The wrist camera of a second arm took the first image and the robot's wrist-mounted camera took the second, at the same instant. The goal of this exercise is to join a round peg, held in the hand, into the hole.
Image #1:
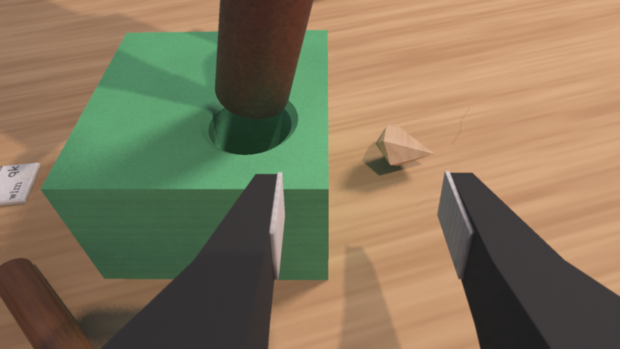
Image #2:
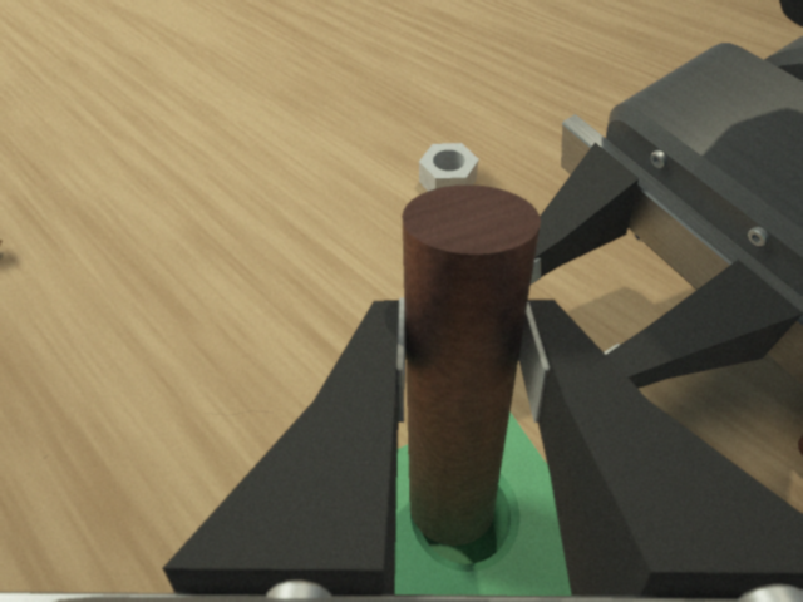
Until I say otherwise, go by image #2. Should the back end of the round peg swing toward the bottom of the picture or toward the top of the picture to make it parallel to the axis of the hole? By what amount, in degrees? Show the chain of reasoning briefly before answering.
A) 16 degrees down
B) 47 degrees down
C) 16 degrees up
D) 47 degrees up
Tip at (451, 503)
50 mm back along its center line: (461, 358)
If it were straight, that would be at (466, 424)
The difference has a component of 69.9 px toward the top of the picture
At about 5.12 px/mm, that's 69.9 / 5.12 = 13.7 mm
Its back end leans asin(13.7 / 50) = 16° that way, so its tip points toward the bottom of the picture
So: A
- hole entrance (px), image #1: (249, 120)
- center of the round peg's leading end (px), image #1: (252, 90)
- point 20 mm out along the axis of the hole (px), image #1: (239, 60)
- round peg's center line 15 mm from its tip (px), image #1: (258, 49)
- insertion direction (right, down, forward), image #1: [0.03, 0.67, 0.74]
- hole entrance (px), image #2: (464, 511)
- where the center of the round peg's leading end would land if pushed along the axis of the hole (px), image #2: (450, 512)
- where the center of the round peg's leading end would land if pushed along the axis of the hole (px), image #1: (255, 112)

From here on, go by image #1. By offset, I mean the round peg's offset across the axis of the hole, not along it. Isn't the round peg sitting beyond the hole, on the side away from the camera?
Yes
